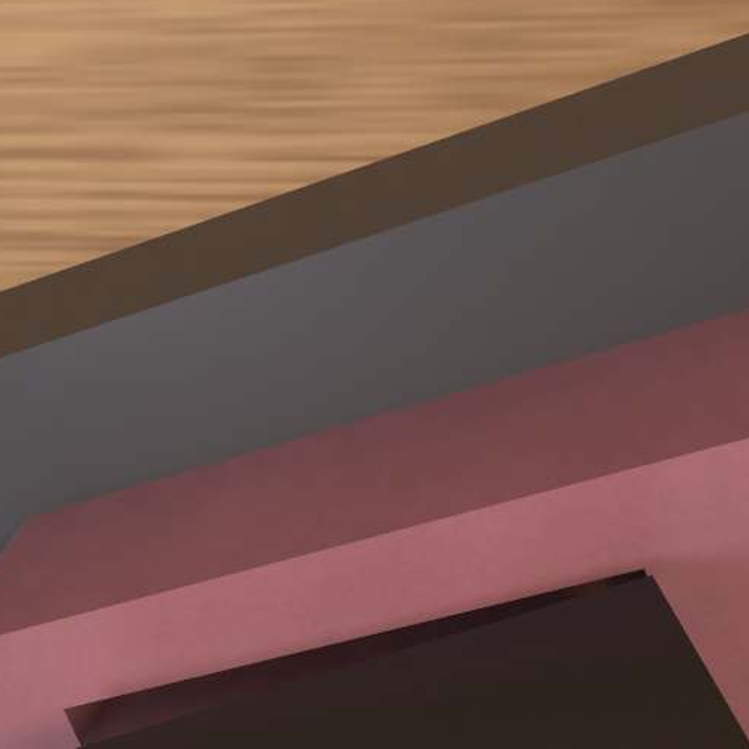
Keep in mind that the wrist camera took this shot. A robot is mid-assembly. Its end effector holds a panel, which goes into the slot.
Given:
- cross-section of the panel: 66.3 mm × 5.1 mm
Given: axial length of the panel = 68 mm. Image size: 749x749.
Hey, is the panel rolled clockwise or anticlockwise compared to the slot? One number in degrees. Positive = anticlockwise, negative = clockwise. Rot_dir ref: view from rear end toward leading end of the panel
-1
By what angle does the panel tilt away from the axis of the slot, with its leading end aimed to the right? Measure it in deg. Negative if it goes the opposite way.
-7
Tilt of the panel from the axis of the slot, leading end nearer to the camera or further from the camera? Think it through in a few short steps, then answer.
If it were straight, the panel would be seen about 36° from end-on
It's seen about 32° from end-on
Its rear end leans 36 - 32 = 4° nearer to the camera, so its leading end points further from the camera
Answer: Further
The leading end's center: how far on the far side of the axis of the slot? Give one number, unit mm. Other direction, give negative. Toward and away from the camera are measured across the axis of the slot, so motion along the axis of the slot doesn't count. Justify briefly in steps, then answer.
Leading end at (338, 691), slot at (343, 664)
Gap along the axis ≈ 8.4 mm
Pushed straight in, it lands at (346, 644)
Its miss has a component of 19.7 px nearer to the camera
Scale that way ≈ 7.84 px/mm
Offset = 19.7 / 7.84 = 2.5 mm
Answer: -2.5
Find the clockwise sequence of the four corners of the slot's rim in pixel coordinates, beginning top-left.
(63, 709), (644, 568), (659, 613), (81, 747)
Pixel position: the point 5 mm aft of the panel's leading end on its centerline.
(340, 719)
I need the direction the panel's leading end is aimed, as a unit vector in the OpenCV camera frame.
[0.02, -0.29, 0.96]
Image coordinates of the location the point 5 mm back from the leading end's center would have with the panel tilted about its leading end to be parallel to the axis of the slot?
(333, 722)
